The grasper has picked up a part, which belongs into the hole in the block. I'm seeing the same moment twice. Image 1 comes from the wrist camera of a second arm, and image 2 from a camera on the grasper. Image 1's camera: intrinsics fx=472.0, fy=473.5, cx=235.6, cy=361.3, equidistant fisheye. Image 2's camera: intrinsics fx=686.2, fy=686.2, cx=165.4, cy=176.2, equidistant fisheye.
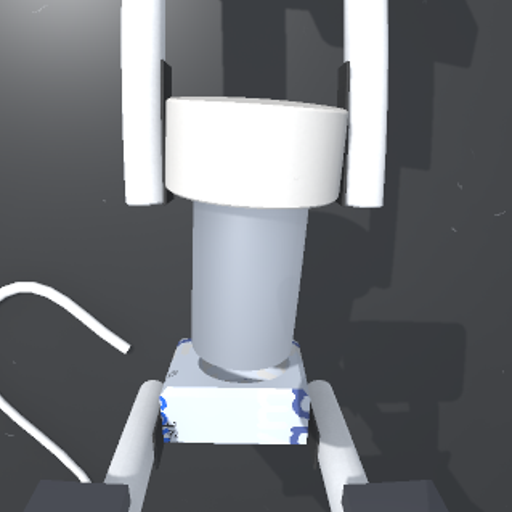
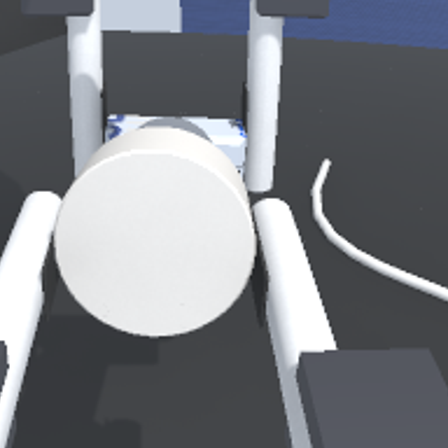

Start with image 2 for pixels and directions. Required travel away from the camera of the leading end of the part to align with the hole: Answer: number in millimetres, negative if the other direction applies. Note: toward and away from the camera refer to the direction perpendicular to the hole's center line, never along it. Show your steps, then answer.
Image 2: tip at [169, 163], hole at [166, 195]
Image 1: tip at [241, 342], hole at [243, 361]
Let g be the gap along the axis, d the offset away from image 2's camera, and s the offset to the right in image 2
s ≈ 0.8 mm
In image 2 it looks -8.2 mm out along the axis: 0.44 g + 0.9 d = -8.2
In image 1 it looks 4.7 mm out along the axis: 0.9 g + 0.43 d - 0.01 s = 4.7
Solving: g = 12.5 mm, d = -15.2 mm
Answer: +15.2
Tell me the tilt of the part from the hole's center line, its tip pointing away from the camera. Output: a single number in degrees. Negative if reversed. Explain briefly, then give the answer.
Tip at [169, 163]
50 mm back along its center line: [156, 233]
If it were straight, that would be at [169, 265]
The difference has a component of 30.1 px toward the camera
At about 4.49 px/mm, that's 30.1 / 4.49 = 6.7 mm
Its back end leans asin(6.7 / 50) = 8° that way, so its tip points away from the camera
Answer: +8
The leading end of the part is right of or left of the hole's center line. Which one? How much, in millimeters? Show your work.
Tip at [169, 163], hole at [166, 195]
Gap along the axis ≈ 12.5 mm
Pushed straight in, it lands at [169, 145]
Its miss has a component of 3.0 px right
Scale that way ≈ 3.57 px/mm
Offset = 3.0 / 3.57 = 0.8 mm
Answer: 0.8 mm right
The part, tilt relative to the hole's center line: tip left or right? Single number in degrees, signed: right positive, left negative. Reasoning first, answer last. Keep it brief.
Tip at [169, 163]
50 mm back along its center line: [156, 233]
If it were straight, that would be at [169, 265]
The difference has a component of 13.7 px left
At about 5.21 px/mm, that's 13.7 / 5.21 = 2.6 mm
Its back end leans asin(2.6 / 50) = 3° that way, so its tip points right
Answer: +3
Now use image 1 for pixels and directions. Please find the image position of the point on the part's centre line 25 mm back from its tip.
[248, 247]
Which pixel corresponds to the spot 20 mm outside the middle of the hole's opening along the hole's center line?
[244, 294]
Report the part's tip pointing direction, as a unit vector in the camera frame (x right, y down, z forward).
[-0.05, 0.83, 0.55]
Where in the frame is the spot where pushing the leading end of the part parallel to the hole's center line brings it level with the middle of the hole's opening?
[241, 386]
